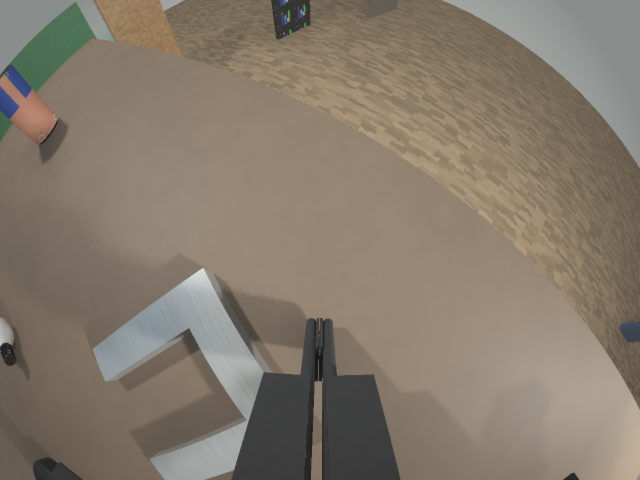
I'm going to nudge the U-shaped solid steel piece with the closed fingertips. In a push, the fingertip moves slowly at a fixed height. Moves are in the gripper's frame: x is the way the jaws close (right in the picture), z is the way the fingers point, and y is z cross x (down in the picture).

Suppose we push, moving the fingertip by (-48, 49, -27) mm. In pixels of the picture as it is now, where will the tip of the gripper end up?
(223, 429)

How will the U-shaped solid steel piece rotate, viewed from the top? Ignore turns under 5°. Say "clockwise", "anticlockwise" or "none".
clockwise

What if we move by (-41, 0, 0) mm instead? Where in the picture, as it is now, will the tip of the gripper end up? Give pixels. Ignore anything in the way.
(234, 329)
